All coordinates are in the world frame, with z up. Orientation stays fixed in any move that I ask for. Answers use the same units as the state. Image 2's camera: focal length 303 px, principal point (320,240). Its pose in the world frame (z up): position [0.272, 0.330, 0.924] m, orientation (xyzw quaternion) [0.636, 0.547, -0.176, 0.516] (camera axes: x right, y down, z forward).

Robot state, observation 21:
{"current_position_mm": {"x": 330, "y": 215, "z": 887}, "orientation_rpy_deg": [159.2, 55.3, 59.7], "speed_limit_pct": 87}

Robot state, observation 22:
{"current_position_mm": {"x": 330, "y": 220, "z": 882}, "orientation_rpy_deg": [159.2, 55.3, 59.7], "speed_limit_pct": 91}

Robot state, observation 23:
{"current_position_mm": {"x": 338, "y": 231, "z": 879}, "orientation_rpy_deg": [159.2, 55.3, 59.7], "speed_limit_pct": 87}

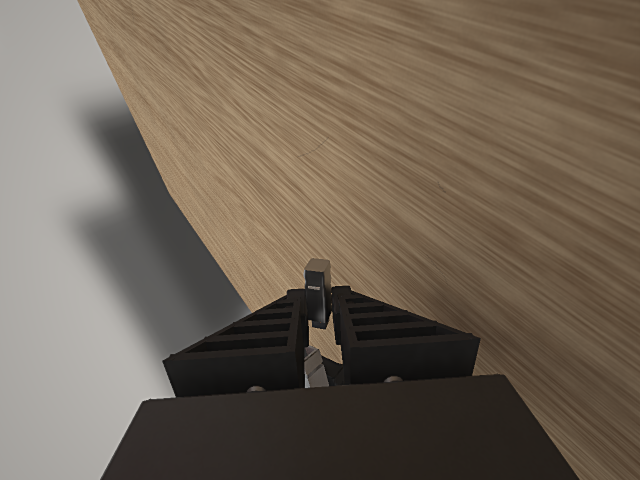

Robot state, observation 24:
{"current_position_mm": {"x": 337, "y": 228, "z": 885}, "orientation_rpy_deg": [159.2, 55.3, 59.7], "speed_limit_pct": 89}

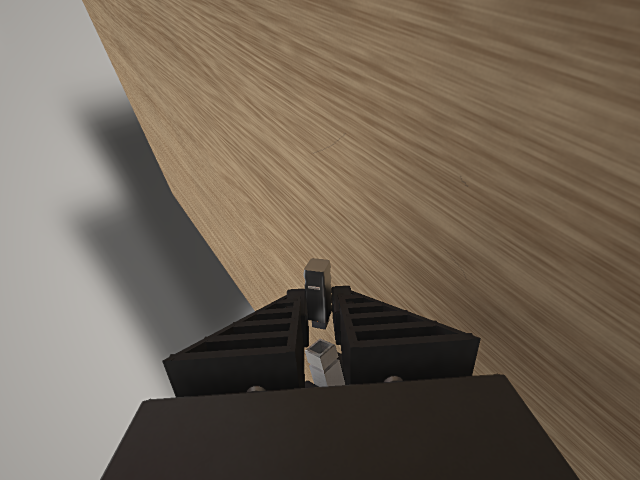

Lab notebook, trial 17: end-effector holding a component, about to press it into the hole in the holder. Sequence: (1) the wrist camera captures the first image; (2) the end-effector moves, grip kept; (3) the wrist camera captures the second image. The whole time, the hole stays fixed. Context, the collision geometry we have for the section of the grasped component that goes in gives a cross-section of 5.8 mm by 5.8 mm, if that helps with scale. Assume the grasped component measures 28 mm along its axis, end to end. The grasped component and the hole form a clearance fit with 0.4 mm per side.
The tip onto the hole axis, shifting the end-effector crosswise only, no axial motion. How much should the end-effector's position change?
{"x": -1, "y": 1, "z": 3}
